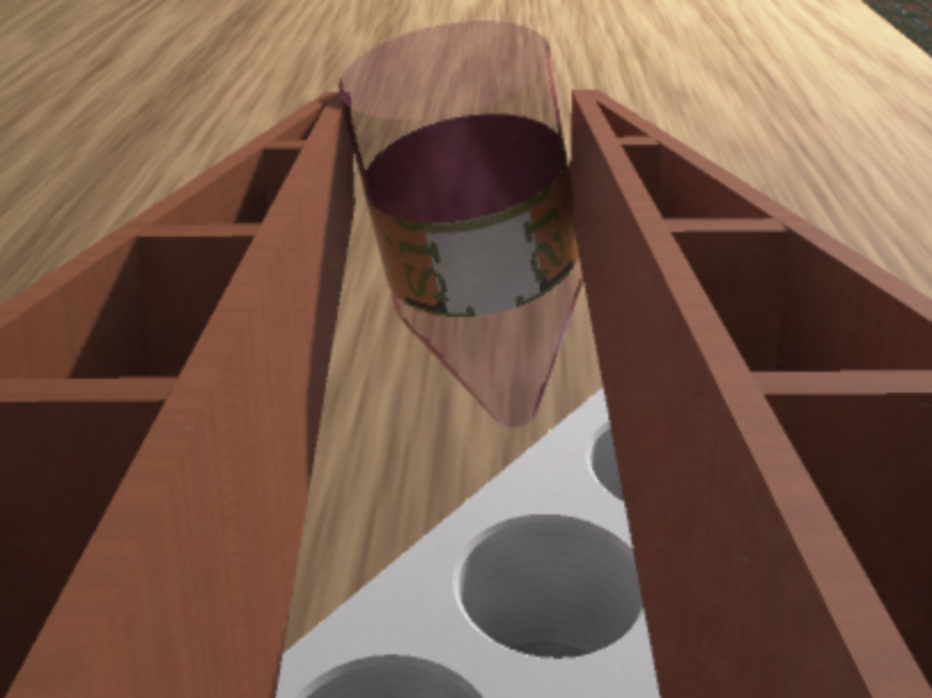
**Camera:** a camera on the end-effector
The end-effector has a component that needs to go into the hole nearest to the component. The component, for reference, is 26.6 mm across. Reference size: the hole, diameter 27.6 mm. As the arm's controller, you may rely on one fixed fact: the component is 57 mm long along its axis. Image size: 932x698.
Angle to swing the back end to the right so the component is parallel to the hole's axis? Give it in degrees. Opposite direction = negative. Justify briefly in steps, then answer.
Bottom at (515, 411)
50 mm back along its center line: (453, 114)
If it were straight, that would be at (517, 87)
The difference has a component of 61.3 px to the left
At about 7.75 px/mm, that's 61.3 / 7.75 = 7.9 mm
Its back end leans asin(7.9 / 50) = 9° that way, so its bottom points to the right
=> 9

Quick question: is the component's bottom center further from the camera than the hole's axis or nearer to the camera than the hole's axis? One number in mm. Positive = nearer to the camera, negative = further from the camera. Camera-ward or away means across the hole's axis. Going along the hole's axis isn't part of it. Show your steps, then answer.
Bottom at (515, 411), hole at (550, 580)
Gap along the axis ≈ 25.6 mm
Pushed straight in, it lands at (514, 552)
Its miss has a component of 25.9 px further from the camera
Scale that way ≈ 4.75 px/mm
Offset = 25.9 / 4.75 = 5.5 mm
=> -5.5

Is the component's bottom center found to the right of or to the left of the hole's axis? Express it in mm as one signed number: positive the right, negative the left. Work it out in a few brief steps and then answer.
Bottom at (515, 411), hole at (550, 580)
Gap along the axis ≈ 25.6 mm
Pushed straight in, it lands at (514, 552)
Its miss has a component of 36.7 px to the left
Scale that way ≈ 6.6 px/mm
Offset = 36.7 / 6.6 = 5.6 mm
=> -5.6

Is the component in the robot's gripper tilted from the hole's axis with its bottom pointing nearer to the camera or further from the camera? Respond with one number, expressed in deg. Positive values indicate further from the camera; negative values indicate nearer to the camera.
9
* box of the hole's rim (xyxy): [458, 517, 642, 653]
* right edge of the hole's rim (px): (643, 584)
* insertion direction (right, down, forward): [0.01, 0.94, 0.33]
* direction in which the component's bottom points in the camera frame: [0.18, 0.87, 0.45]
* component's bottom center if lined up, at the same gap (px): (553, 435)
